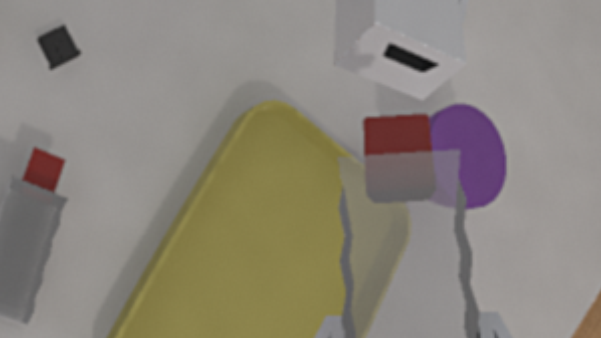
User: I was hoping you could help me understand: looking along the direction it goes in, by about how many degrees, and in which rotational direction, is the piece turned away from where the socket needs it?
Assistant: 37° counterclockwise

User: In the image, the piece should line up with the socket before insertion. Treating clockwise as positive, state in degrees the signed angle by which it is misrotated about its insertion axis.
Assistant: -37°

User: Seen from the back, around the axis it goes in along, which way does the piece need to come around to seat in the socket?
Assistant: Clockwise

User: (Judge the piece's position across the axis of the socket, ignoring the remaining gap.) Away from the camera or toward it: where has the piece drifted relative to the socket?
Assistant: Toward it

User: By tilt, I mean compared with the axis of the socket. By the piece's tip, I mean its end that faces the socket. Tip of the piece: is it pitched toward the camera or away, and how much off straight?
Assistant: Away, 2°

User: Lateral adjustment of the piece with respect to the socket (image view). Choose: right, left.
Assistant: Right

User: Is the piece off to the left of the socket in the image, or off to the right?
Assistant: It's off to the left.
